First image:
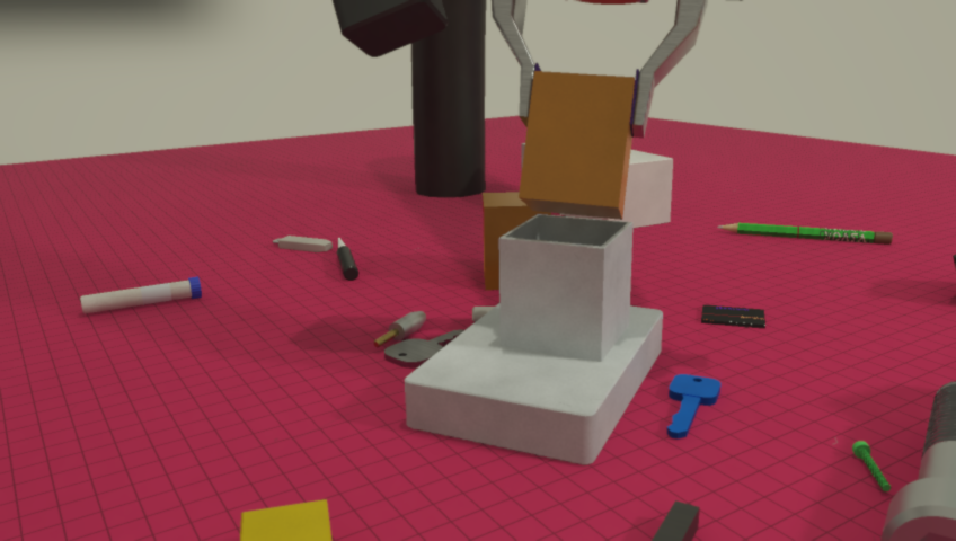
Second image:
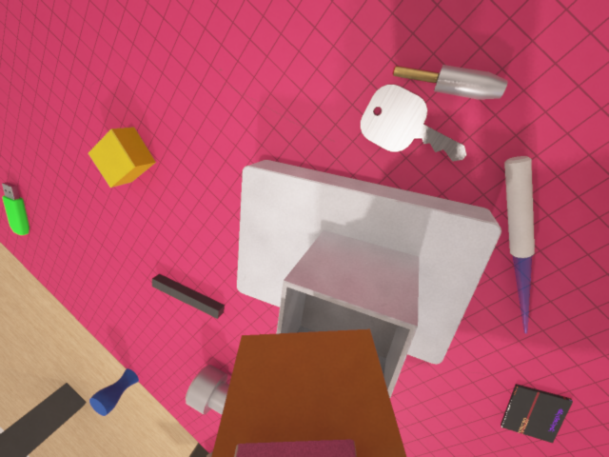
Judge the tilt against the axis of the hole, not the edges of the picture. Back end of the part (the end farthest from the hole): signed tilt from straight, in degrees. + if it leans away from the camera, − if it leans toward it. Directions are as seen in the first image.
20°

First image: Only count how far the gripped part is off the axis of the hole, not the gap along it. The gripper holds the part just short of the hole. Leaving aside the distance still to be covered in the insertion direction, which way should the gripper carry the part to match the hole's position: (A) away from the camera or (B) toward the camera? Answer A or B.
A

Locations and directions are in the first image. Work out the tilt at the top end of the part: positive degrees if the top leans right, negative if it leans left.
+6°

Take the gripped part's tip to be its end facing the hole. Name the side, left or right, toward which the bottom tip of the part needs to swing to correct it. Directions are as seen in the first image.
right

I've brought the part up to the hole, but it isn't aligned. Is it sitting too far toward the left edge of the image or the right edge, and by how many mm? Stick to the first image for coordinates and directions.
The right edge, 1.9 mm
